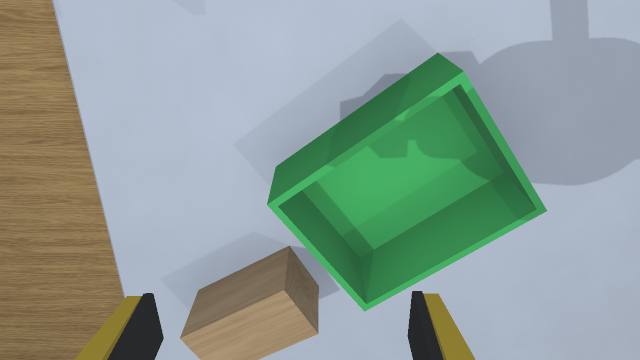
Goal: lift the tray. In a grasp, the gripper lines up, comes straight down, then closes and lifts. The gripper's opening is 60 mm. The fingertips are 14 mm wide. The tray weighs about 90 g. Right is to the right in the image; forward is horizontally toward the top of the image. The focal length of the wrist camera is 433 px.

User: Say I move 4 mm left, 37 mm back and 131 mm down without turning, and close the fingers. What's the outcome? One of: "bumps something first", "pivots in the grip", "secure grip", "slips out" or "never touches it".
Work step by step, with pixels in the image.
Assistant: Open fingertips: (243, 196) and (352, 194)
Their height above the table: 32 mm
Way in: clear.
The fingers overlap it by 16 mm from their tips.
Width at the pads: 11 mm
Once gripped, the pads press on it about 15° from head-on.
Weight: about 90 g
Center of mass: (398, 182), 66 mm horizontally from the middle of where it's gripped
The pads can hold that.
Answer: secure grip

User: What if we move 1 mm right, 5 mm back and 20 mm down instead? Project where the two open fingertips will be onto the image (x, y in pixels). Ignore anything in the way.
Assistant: (190, 279) and (399, 277)

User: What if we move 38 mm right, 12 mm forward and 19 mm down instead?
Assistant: (317, 231) and (543, 228)

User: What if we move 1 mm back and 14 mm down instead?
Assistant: (177, 283) and (399, 281)

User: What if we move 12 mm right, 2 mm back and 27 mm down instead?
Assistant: (231, 256) and (431, 254)

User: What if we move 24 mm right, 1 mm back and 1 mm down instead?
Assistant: (259, 315) and (506, 313)
